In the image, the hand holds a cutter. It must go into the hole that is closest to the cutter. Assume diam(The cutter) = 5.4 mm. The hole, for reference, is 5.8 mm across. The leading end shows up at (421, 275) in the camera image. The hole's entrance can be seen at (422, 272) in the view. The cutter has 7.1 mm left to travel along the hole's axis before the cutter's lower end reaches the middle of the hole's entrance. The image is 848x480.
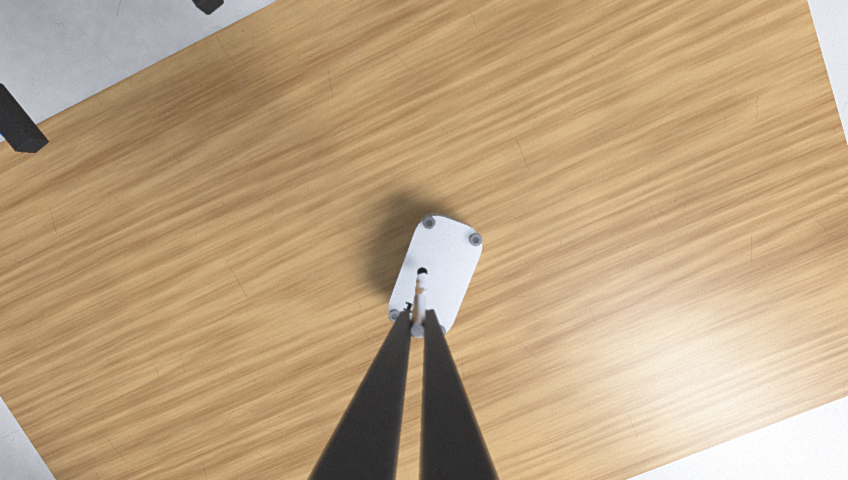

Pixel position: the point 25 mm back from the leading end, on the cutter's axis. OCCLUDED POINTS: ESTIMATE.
(420, 289)
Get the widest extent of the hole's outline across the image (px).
11
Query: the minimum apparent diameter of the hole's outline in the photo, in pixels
10
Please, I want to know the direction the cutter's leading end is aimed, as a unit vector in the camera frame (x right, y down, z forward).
[0.01, -0.15, 0.99]
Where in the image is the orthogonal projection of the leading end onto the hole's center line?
(421, 275)
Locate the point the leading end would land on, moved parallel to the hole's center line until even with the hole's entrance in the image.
(422, 272)
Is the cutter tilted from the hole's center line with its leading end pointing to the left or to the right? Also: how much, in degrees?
0 degrees
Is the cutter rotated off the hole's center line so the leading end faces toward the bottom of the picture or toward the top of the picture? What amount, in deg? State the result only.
0 degrees
